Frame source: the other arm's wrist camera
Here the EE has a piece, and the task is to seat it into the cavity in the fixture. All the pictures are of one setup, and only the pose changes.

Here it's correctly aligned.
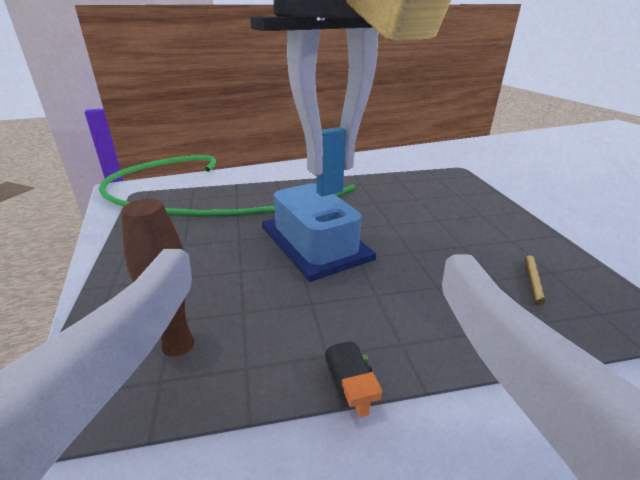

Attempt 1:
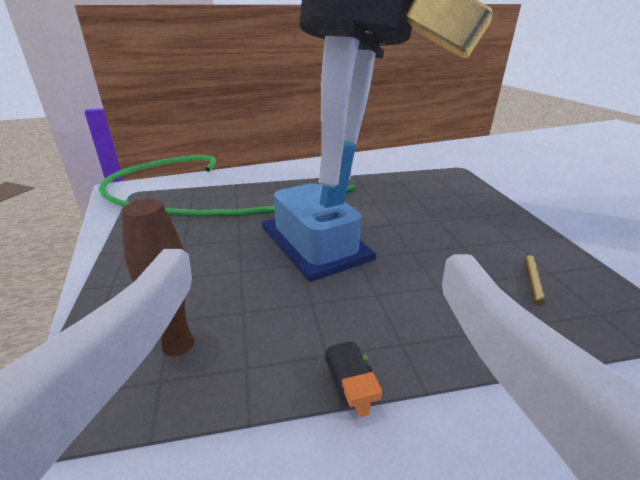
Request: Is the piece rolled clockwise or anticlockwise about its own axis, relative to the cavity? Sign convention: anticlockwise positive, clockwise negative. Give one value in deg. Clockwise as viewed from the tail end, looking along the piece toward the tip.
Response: 10.2
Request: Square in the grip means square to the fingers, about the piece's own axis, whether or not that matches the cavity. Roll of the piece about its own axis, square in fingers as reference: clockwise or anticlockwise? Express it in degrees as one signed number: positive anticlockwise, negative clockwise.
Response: -27.0
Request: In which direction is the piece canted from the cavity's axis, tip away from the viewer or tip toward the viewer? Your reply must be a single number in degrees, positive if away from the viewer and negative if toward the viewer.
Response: -2.1
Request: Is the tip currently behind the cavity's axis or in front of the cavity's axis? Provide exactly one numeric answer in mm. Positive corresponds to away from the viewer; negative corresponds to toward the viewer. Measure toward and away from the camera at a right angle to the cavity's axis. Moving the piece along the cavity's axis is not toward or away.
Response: -2.2
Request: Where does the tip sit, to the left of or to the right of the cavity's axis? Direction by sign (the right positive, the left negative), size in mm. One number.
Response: 1.6
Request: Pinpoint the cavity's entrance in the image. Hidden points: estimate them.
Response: (329, 215)
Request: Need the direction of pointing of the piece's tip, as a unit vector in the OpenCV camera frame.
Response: [-0.14, 0.86, 0.50]

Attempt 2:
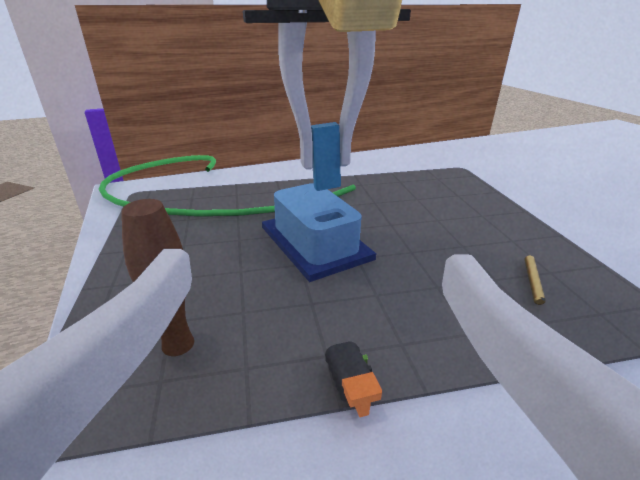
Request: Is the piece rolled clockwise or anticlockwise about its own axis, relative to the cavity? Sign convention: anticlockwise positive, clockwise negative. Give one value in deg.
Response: -13.7
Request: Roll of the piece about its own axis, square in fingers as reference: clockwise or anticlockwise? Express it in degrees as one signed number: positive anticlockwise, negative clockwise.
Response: 2.6
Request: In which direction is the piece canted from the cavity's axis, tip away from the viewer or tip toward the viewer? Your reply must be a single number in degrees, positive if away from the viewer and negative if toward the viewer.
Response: 2.3
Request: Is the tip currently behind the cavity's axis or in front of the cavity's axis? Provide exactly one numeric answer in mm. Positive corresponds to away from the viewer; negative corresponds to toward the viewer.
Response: 2.5
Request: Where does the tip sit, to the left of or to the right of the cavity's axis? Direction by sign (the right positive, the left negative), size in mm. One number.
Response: -1.9
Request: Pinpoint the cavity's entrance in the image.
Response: (329, 215)
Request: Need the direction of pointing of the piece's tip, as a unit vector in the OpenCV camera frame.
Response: [0.06, 0.83, 0.56]

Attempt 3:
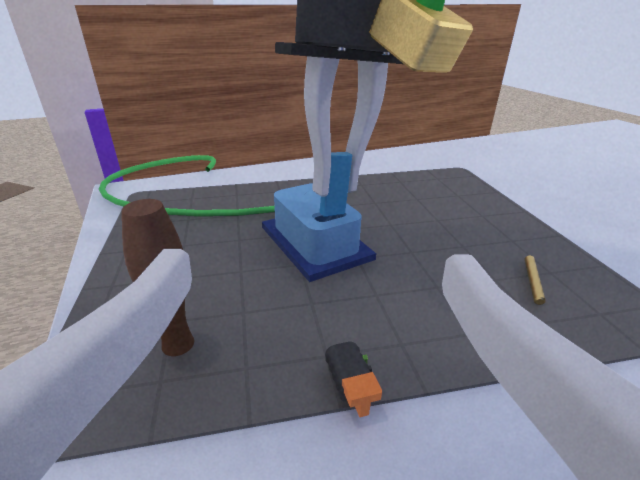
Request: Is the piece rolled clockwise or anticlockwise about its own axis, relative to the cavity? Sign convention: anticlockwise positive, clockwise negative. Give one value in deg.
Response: -1.7
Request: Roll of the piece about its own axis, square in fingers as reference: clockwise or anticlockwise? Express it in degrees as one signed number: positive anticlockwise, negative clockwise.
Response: -5.8
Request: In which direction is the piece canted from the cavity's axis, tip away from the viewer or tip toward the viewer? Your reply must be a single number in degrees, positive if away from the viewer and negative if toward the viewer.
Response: -6.1
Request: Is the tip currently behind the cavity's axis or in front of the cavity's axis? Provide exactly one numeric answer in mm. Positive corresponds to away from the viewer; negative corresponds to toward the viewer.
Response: -0.3
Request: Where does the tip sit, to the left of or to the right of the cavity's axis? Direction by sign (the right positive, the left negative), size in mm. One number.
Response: 2.1
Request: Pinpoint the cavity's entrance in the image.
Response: (329, 215)
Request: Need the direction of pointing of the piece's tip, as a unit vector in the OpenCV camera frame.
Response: [-0.08, 0.90, 0.43]

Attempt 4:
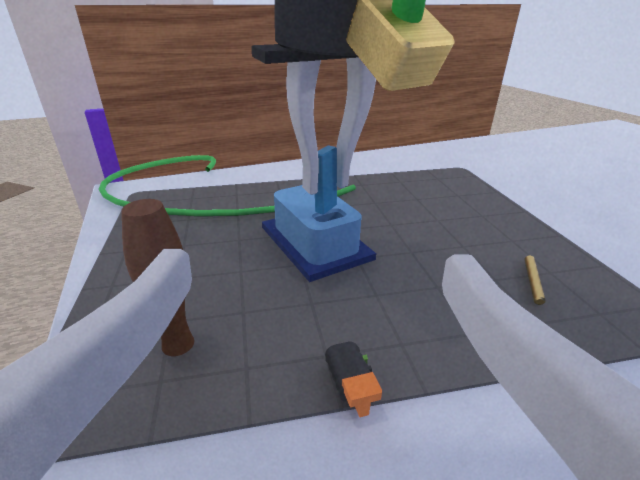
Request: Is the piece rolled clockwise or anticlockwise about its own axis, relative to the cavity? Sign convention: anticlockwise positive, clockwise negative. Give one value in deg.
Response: 26.1
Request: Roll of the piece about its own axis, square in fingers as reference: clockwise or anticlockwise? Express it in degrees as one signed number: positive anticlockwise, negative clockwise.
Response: 26.1
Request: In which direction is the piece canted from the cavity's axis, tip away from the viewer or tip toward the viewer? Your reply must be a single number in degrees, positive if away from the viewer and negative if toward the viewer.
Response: 0.9
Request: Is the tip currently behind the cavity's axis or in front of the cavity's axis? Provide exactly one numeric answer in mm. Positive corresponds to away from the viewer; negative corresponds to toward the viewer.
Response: 0.9
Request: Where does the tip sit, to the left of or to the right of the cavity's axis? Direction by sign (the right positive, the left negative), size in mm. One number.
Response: -2.4
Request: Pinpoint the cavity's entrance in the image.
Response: (329, 215)
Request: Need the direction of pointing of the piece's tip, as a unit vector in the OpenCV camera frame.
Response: [0.03, 0.84, 0.54]

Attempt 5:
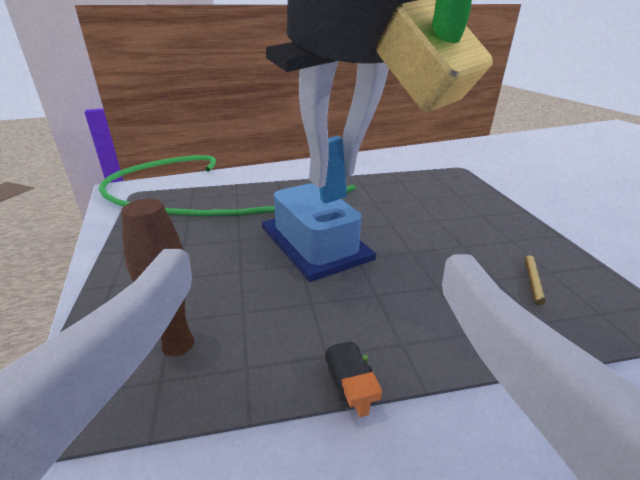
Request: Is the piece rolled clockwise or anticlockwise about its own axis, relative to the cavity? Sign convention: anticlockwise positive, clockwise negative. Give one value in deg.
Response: -4.5
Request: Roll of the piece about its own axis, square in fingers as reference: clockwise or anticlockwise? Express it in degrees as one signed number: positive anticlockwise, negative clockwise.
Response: -12.4
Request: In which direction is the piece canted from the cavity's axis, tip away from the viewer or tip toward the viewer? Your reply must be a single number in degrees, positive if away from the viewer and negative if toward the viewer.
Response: 4.1
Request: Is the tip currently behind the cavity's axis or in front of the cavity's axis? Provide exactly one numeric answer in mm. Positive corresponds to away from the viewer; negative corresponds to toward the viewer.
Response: 4.3
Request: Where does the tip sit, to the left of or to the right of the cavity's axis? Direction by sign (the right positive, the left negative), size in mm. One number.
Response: 3.0
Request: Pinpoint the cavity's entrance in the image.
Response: (329, 215)
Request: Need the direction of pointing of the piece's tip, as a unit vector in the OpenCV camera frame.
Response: [0.11, 0.81, 0.58]

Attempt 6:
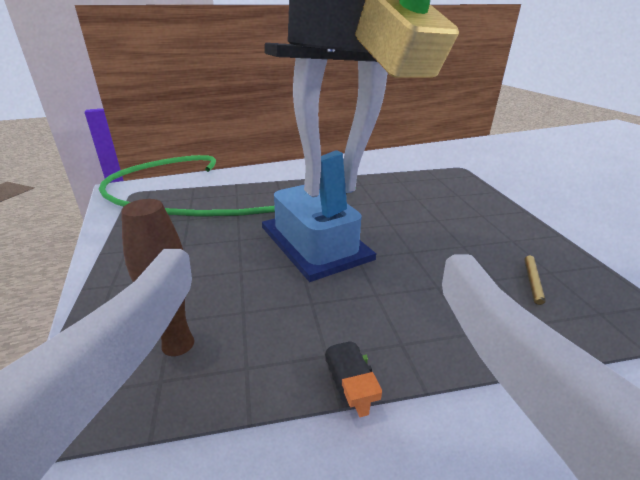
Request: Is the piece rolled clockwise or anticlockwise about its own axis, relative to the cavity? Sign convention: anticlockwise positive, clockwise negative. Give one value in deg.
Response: 5.8
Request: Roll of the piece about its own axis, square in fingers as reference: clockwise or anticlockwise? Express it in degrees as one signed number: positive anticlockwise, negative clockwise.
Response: 8.1
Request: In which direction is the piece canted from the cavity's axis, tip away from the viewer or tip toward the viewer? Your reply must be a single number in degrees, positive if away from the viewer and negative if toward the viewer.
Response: 3.6
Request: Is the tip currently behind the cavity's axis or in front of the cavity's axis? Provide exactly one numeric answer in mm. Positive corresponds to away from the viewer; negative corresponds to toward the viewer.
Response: 1.7
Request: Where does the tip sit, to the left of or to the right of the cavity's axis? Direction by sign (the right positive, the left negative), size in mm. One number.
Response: 4.1
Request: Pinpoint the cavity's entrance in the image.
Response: (329, 215)
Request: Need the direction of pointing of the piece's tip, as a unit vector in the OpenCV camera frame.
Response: [0.12, 0.81, 0.57]

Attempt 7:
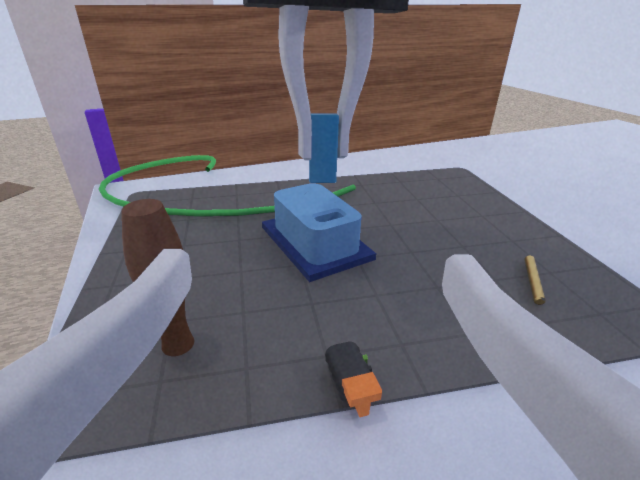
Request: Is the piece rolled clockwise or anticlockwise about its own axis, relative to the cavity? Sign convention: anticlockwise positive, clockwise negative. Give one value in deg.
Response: -27.1
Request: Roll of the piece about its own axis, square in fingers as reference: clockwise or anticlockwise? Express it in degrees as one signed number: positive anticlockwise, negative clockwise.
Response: -14.3
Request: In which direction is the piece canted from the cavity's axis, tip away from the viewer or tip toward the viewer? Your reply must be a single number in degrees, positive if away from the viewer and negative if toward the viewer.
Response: -6.4
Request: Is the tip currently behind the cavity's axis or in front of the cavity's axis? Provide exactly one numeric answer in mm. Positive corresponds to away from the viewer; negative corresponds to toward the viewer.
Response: -3.5
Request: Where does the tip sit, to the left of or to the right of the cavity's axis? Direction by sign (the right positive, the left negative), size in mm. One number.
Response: -5.4
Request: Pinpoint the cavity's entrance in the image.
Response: (329, 215)
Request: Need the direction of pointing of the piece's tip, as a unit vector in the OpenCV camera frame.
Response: [-0.01, 0.90, 0.43]
